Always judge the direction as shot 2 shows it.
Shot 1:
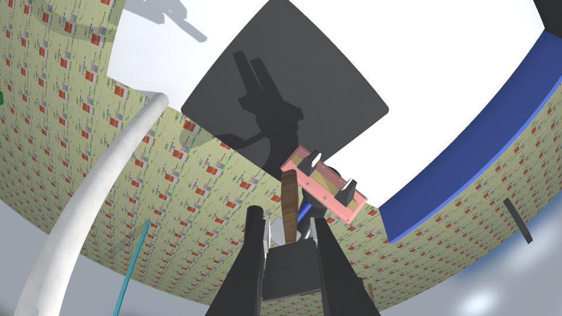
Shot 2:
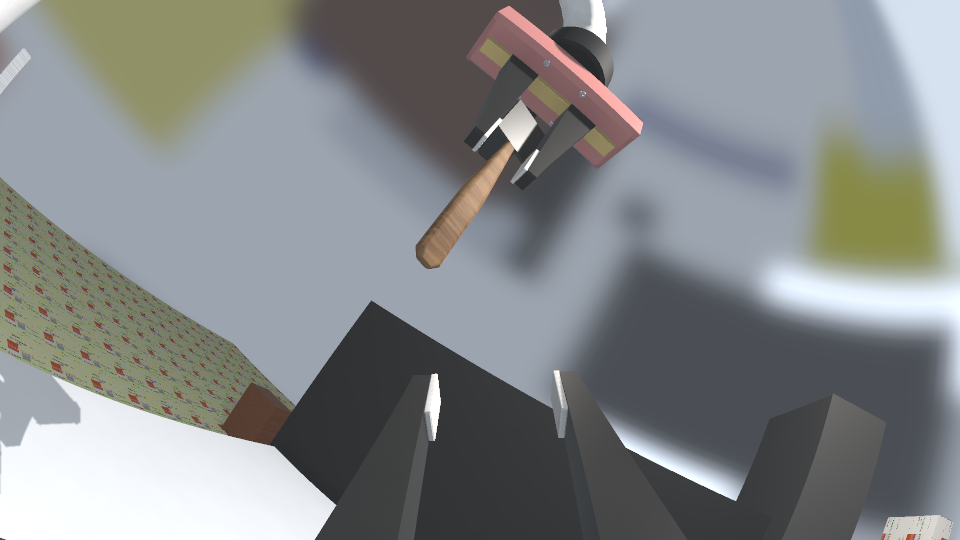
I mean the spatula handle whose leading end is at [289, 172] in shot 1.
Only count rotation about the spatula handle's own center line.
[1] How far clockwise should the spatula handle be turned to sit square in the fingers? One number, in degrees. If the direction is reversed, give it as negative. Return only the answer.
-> -18
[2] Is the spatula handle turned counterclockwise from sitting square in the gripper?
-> No
